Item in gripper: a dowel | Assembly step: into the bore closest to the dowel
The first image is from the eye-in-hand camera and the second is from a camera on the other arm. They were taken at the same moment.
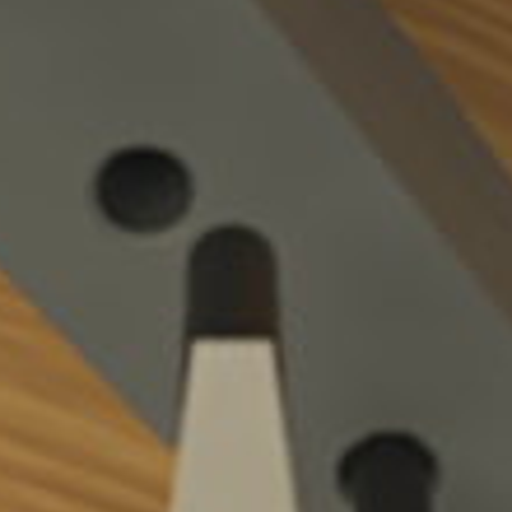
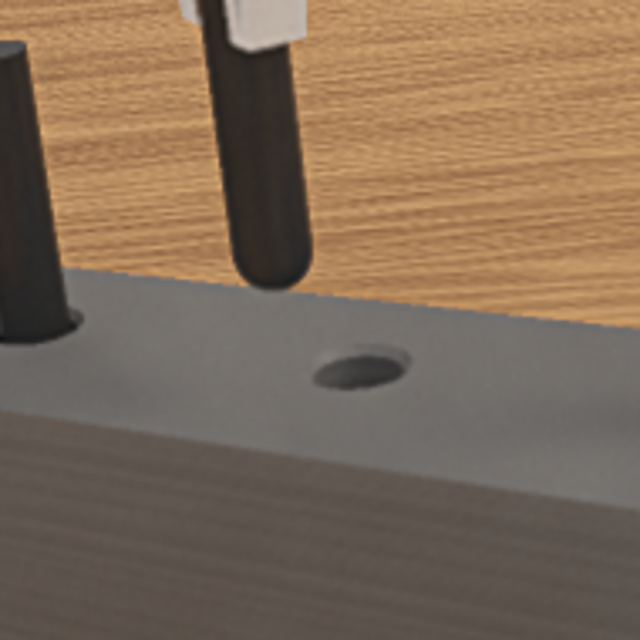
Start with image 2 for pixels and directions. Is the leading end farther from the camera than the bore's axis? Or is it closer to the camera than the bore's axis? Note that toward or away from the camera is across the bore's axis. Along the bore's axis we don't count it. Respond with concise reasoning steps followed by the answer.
Image 2: leading end at (277, 288), bore at (357, 366)
Image 1: leading end at (232, 245), bore at (144, 196)
Let g be the gap along the axis, d the offset away from image 2's camera, and s the offset to the right in image 2
s ≈ -6.0 mm
In image 2 it looks 7.1 mm out along the axis: 0.91 g + 0.41 d + 0.01 s = 7.1
In image 1 it looks 3.0 mm out along the axis: 0.48 g + 0.84 d - 0.25 s = 3.0
Solving: g = 9.5 mm, d = -3.7 mm
So: Closer

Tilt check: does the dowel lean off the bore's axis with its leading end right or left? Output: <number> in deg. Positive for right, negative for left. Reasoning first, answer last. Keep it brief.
Leading end at (277, 288)
20 mm back along its center line: (247, 55)
If it were straight, that would be at (250, 56)
The difference has a component of 2.3 px left
At about 12.57 px/mm, that's 2.3 / 12.57 = 0.2 mm
Its back end leans asin(0.2 / 20) = 1° that way, so its leading end points right
So: 1

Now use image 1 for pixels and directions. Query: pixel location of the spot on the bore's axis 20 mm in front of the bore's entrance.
(131, 335)

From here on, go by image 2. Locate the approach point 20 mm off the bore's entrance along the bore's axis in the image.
(334, 146)

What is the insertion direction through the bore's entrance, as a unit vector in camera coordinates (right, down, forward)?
[0.13, 0.92, 0.37]

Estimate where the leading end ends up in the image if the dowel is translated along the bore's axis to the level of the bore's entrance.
(289, 391)

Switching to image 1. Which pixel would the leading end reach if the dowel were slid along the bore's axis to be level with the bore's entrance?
(232, 184)
